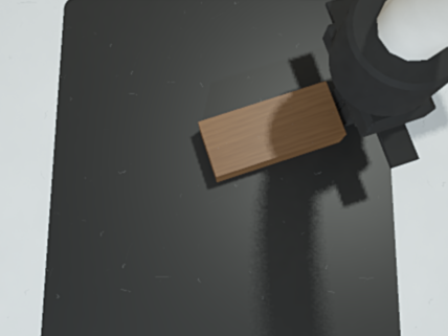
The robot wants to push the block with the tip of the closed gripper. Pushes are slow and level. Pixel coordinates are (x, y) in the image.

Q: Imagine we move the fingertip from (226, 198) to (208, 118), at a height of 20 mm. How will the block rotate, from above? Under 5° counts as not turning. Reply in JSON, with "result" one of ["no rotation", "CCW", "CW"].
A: {"result": "CW"}
